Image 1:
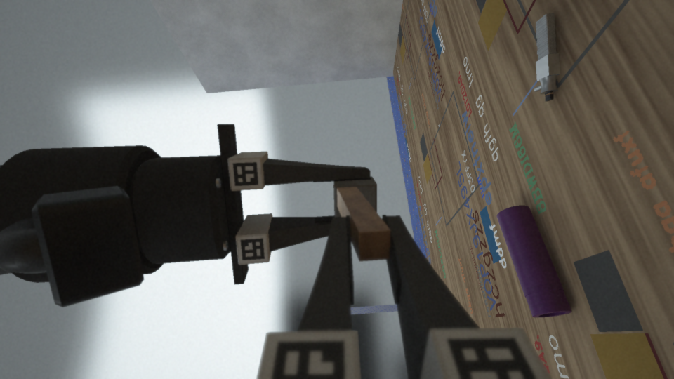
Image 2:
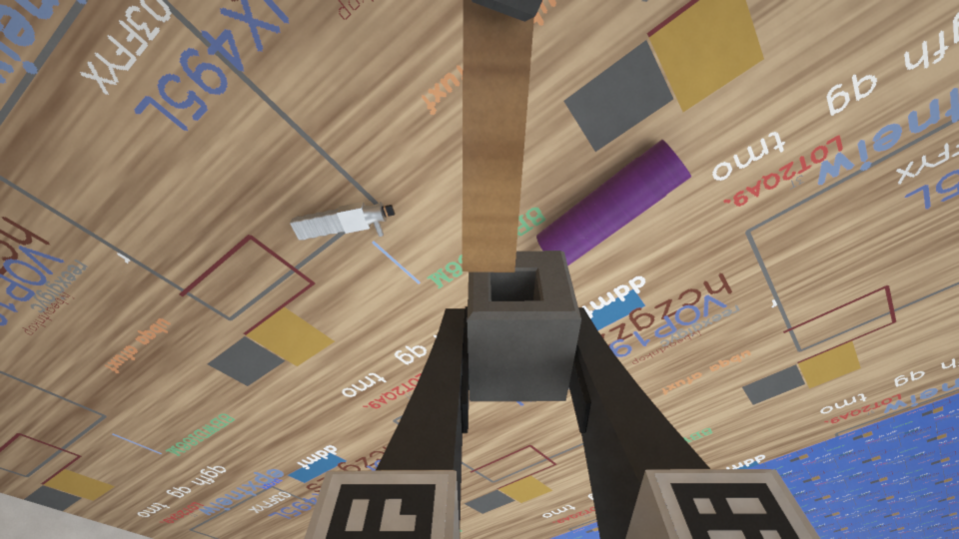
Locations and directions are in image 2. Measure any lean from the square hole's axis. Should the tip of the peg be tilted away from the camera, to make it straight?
Yes

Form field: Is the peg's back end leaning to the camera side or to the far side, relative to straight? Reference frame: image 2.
The back end leans 7° to the far side.

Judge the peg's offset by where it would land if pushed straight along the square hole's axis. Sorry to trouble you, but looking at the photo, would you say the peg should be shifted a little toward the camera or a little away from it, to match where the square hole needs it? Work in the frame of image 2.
away

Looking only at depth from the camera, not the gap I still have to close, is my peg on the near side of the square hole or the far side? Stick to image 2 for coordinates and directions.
It's on the near side.

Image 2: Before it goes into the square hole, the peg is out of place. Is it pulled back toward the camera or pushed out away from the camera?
Pulled back

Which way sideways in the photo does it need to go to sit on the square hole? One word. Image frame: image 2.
right

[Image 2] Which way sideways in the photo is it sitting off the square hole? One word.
left

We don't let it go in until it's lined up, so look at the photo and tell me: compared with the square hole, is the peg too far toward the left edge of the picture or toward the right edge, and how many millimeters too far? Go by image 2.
Toward the left edge, 6 mm
